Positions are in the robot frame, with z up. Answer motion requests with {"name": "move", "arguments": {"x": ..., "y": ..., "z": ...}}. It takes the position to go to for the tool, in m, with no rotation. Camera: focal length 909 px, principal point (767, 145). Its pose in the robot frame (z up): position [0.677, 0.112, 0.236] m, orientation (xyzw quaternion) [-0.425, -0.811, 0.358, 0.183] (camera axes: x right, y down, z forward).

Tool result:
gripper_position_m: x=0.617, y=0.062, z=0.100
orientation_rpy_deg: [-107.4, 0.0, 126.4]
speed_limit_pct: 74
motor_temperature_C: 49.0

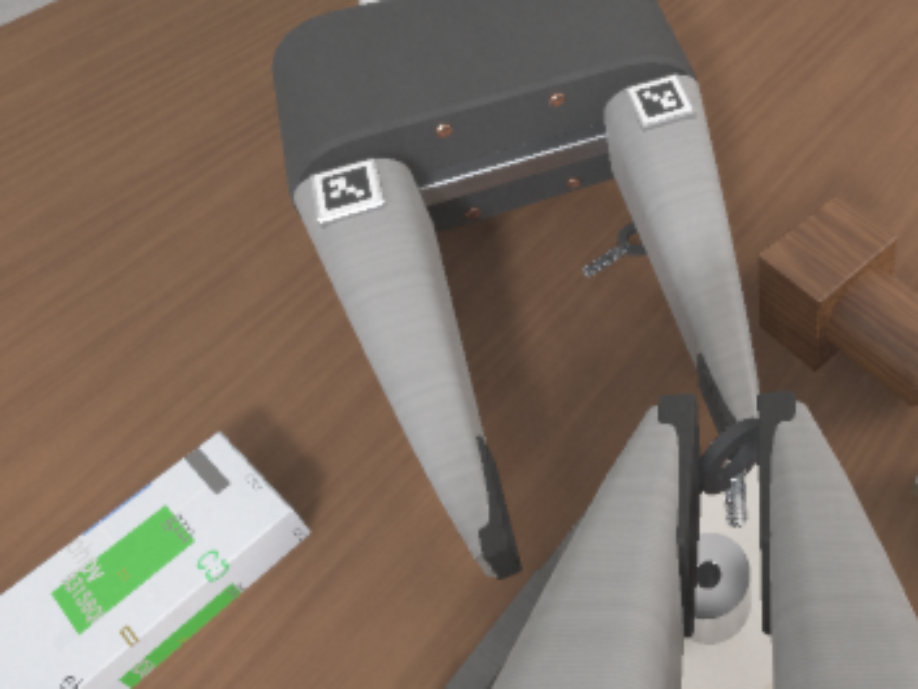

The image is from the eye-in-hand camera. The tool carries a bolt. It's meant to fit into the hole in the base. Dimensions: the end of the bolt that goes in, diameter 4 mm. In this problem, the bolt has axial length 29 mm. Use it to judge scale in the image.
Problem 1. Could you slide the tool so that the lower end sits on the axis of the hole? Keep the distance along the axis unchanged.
{"name": "move", "arguments": {"x": 0.625, "y": 0.061, "z": 0.100}}

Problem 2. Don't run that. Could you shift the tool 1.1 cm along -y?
{"name": "move", "arguments": {"x": 0.617, "y": 0.051, "z": 0.100}}
